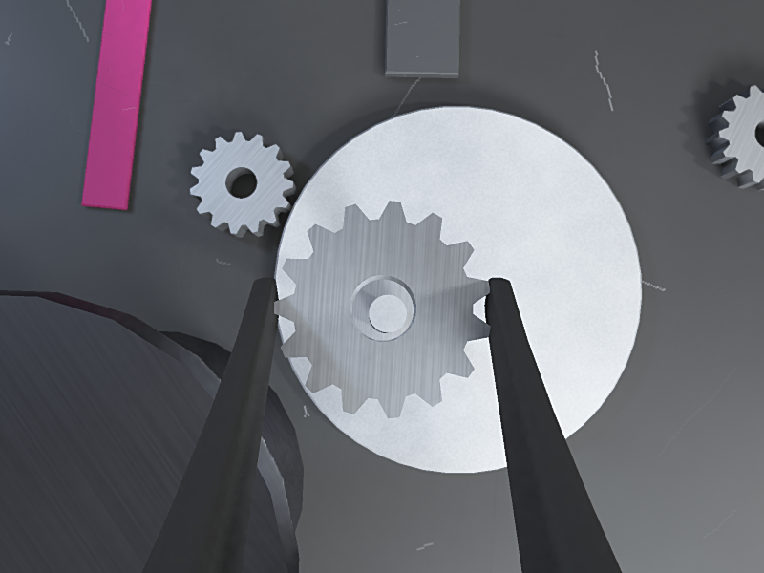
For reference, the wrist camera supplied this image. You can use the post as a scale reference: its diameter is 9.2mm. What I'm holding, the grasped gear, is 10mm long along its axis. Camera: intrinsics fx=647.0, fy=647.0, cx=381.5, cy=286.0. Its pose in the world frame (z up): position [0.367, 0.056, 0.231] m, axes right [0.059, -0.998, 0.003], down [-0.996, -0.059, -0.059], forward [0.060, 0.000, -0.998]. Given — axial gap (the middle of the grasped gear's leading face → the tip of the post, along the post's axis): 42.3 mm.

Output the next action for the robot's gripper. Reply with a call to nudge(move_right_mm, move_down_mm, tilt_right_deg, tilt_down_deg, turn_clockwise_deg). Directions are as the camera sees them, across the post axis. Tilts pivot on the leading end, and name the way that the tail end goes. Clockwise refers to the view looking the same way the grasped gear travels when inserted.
nudge(1.4, -0.1, 0, 0, 0)

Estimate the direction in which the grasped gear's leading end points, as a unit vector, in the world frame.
[0.00, 0.00, -1.00]

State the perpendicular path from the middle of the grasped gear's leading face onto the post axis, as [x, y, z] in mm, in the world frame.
[0.2, -1.4, 0.0]

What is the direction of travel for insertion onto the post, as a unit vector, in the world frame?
[0.00, 0.00, -1.00]
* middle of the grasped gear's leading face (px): x=382, y=309
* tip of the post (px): x=387, y=313
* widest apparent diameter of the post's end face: 38 px
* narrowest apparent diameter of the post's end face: 37 px
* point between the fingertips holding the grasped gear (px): x=381, y=293
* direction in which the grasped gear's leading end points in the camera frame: [0.00, 0.06, 1.00]
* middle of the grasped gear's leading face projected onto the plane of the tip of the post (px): x=382, y=313
